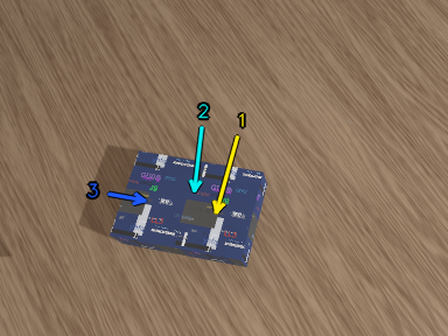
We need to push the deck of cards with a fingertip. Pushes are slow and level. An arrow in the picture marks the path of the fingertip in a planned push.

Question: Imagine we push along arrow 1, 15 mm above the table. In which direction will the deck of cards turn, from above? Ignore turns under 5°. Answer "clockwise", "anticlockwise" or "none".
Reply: clockwise
